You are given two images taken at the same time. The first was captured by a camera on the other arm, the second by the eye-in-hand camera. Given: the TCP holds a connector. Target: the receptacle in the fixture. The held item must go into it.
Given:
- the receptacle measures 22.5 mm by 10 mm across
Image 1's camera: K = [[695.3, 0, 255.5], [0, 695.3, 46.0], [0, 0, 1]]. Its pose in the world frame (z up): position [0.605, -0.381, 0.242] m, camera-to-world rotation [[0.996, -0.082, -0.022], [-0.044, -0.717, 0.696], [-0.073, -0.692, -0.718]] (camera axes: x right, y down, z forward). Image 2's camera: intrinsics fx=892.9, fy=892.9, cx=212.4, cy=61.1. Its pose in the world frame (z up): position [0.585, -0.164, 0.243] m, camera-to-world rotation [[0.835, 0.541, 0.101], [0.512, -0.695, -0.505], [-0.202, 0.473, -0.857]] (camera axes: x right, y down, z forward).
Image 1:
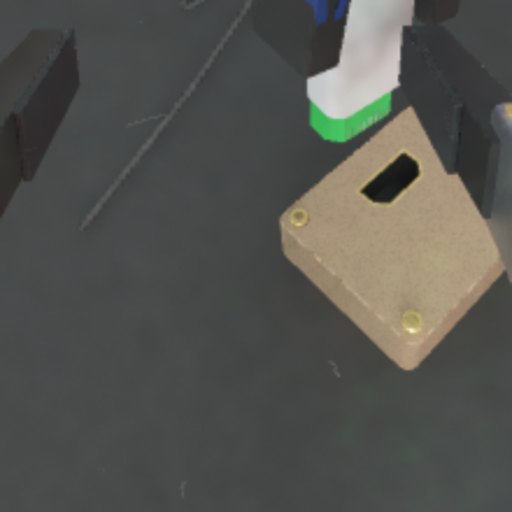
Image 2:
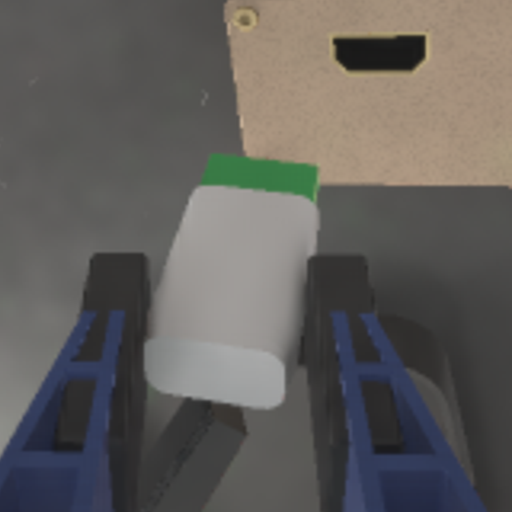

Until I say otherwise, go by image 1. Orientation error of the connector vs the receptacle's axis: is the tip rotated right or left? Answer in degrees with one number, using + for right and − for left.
0
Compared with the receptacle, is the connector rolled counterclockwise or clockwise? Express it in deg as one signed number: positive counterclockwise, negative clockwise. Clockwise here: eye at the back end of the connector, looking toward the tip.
-7
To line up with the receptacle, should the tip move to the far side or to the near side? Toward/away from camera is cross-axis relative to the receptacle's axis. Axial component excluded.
Far side
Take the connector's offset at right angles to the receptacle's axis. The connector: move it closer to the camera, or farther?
Farther
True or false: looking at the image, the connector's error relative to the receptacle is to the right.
False
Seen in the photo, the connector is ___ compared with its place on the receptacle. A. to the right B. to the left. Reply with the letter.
B
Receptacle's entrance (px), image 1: (393, 180)
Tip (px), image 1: (354, 116)
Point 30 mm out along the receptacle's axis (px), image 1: (400, 124)
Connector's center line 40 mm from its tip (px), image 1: (360, 6)
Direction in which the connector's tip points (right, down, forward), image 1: [0.07, 0.69, 0.72]
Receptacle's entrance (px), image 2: (379, 54)
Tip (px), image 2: (264, 177)
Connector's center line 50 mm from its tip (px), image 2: (215, 365)
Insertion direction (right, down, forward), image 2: [0.20, -0.47, 0.86]
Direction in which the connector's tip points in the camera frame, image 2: [0.20, -0.47, 0.86]
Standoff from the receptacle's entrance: 52.8 mm
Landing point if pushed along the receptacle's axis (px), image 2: (296, 56)
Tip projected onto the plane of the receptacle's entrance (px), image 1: (350, 219)
